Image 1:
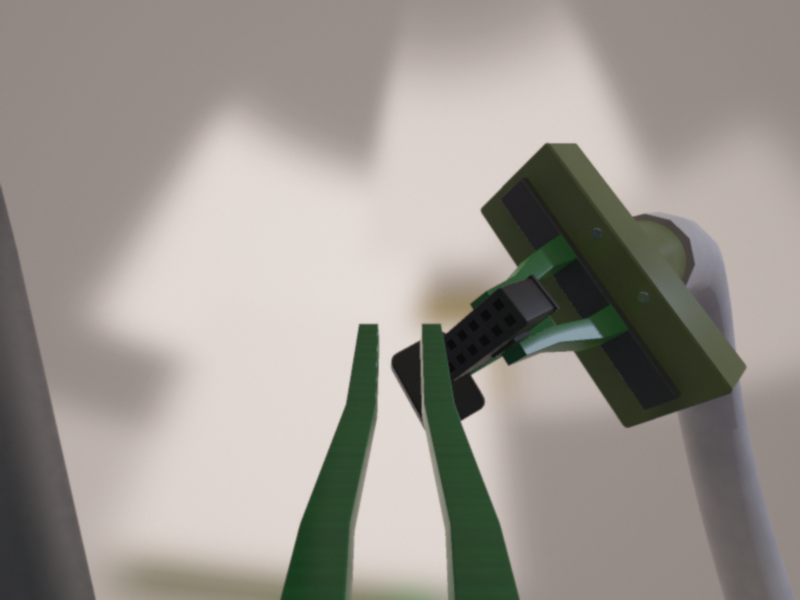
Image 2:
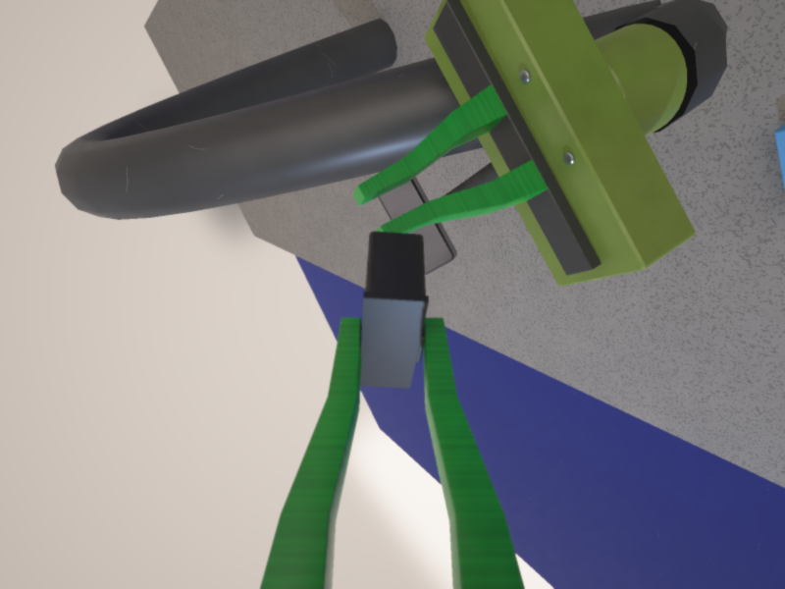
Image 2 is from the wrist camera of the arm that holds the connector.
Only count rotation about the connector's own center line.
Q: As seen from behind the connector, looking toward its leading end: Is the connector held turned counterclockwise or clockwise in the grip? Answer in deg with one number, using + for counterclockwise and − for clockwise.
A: -4
